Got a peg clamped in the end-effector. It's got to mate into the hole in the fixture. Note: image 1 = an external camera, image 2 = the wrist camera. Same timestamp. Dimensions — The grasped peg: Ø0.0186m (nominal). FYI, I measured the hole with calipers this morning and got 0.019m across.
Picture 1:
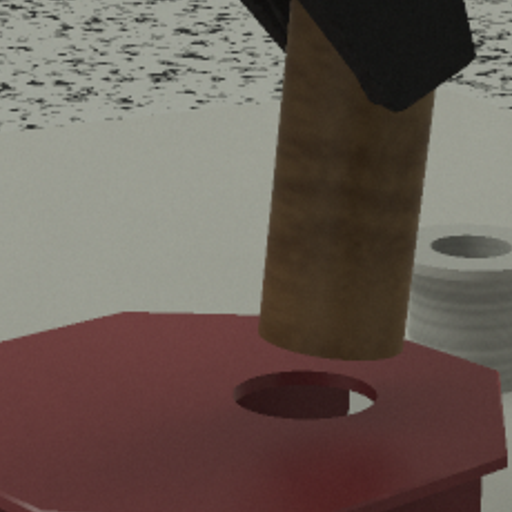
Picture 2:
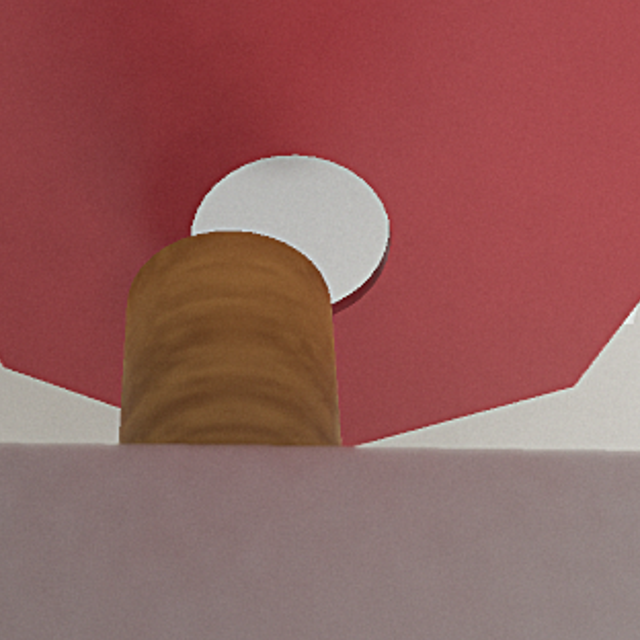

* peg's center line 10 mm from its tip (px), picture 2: x=229, y=388
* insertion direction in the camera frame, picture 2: [-0.01, -0.64, 0.77]
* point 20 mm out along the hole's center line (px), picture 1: x=304, y=245

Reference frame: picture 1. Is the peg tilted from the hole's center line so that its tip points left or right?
left

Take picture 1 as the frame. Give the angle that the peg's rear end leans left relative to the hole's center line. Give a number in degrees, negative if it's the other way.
-6.1

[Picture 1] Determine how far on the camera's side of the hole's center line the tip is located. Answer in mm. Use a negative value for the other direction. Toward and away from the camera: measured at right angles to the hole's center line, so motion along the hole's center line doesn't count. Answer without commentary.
4.9

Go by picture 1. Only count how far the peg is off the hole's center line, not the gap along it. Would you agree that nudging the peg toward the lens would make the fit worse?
Yes
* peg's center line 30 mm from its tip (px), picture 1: x=357, y=102
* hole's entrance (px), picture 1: x=304, y=394
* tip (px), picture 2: x=229, y=309
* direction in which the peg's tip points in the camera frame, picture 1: [-0.14, 0.92, 0.38]
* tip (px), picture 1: x=330, y=339
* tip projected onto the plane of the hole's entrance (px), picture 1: x=330, y=407

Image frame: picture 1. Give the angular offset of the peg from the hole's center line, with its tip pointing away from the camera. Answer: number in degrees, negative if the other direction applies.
-3.1

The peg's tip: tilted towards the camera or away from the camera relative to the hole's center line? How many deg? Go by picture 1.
towards, 3.1°
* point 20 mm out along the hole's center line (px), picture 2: x=296, y=372
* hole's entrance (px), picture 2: x=290, y=242
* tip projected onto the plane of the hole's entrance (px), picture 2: x=229, y=253
